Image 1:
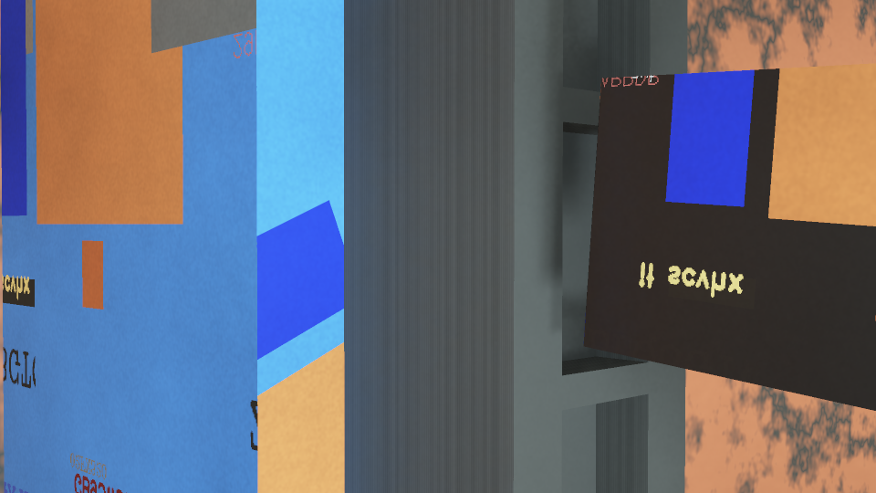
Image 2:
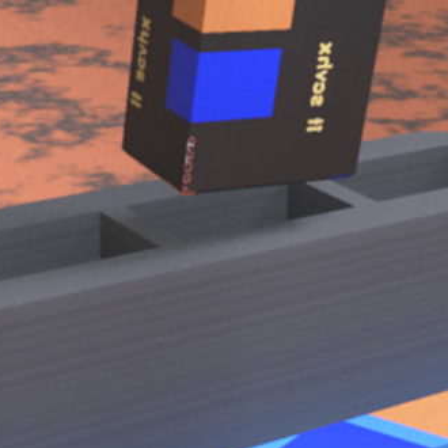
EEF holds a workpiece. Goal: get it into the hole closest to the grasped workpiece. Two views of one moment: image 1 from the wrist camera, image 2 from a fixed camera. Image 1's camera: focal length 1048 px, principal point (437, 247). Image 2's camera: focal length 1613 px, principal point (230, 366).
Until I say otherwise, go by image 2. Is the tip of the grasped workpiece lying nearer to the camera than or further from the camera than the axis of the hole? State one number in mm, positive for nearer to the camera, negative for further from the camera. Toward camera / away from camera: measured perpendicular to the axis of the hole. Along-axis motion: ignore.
7
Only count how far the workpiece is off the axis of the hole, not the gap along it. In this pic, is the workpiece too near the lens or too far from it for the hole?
Too near
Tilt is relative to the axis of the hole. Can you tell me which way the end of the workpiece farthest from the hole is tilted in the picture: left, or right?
Right
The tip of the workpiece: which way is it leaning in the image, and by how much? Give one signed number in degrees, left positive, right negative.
6°
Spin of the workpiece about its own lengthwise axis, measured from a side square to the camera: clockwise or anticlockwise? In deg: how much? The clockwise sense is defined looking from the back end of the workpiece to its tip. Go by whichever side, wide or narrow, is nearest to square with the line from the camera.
Anticlockwise, 36°
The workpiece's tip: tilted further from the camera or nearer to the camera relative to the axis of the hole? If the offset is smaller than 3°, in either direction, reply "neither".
neither
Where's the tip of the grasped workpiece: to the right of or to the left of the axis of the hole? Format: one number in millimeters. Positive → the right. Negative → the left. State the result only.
0
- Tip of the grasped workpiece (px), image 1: (639, 214)
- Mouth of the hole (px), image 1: (607, 248)
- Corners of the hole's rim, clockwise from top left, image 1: (562, 121), (649, 131), (648, 362), (562, 375)
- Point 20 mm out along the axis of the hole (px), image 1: (734, 250)
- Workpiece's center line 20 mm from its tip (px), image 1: (771, 225)
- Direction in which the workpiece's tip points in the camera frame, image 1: [-0.62, -0.09, 0.78]
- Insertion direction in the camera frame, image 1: [-0.69, -0.02, 0.72]
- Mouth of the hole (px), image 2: (240, 206)
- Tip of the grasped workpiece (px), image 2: (238, 166)
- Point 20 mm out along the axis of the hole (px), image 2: (243, 91)
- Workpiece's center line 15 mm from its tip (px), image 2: (251, 78)
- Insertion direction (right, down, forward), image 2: [-0.02, 0.91, 0.42]
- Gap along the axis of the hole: 9 mm
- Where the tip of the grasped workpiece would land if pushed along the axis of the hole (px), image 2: (237, 221)
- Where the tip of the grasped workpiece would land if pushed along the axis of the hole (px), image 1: (581, 215)
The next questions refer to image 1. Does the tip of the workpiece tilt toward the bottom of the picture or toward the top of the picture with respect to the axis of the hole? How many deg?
Up, 4°
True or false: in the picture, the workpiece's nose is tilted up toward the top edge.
True
